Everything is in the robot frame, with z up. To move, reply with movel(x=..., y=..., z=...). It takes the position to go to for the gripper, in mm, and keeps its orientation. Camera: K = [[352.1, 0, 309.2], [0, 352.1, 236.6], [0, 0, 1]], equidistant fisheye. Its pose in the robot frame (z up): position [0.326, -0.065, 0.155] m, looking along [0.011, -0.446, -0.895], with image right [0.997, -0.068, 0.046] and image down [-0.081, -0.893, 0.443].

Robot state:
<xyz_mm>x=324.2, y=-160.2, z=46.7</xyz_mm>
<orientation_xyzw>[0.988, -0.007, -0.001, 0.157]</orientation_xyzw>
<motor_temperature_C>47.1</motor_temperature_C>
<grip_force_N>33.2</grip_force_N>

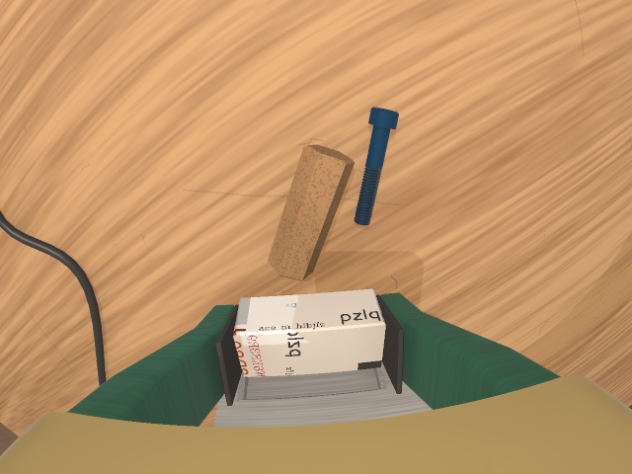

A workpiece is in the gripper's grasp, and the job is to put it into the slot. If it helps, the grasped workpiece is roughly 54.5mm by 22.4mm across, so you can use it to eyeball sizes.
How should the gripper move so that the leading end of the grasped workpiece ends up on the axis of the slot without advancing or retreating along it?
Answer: movel(x=323.2, y=-160.2, z=48.0)
